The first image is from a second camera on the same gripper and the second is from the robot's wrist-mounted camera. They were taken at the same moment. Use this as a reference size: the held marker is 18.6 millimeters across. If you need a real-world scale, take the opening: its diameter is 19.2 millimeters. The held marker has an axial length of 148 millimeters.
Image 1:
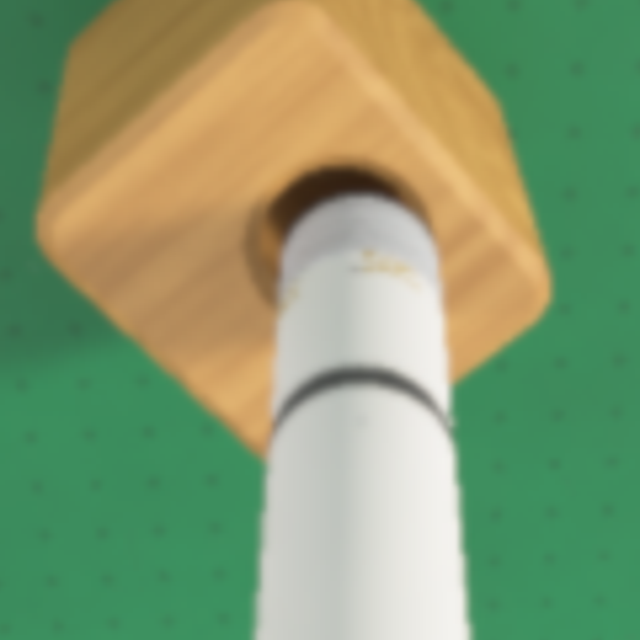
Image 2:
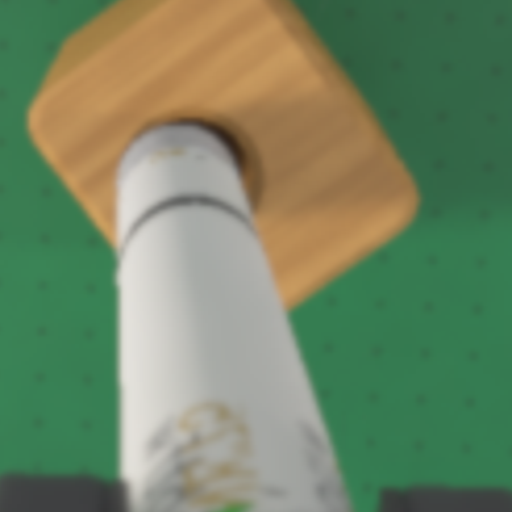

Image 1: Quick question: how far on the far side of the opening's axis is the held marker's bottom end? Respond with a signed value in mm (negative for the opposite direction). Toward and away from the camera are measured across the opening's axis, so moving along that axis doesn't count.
+0.8
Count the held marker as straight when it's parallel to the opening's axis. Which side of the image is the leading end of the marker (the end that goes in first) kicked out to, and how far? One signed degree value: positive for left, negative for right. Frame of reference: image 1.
-3°
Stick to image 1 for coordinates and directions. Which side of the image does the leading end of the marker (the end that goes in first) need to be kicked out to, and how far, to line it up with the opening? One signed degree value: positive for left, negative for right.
3°
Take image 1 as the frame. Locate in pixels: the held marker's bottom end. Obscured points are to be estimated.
(359, 267)
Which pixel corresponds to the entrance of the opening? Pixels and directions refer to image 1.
(339, 246)
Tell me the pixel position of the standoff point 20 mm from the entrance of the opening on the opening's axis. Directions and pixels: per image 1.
(347, 324)
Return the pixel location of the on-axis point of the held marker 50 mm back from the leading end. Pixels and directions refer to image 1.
(361, 496)
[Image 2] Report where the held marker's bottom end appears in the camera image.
(177, 182)
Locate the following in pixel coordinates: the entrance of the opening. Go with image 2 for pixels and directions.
(191, 179)
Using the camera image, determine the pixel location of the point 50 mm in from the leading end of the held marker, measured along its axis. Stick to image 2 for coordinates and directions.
(196, 291)
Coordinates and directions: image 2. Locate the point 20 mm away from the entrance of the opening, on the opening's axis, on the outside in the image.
(191, 215)
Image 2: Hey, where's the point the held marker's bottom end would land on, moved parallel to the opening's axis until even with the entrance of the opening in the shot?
(177, 174)
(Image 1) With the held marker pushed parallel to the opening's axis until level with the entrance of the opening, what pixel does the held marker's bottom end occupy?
(357, 250)
